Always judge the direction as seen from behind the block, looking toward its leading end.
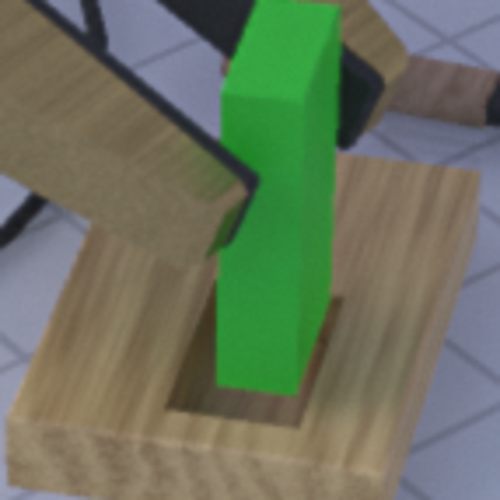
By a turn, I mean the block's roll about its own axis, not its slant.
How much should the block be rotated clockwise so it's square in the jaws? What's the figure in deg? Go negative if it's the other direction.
+24
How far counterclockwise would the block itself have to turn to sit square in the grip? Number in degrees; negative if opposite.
-24
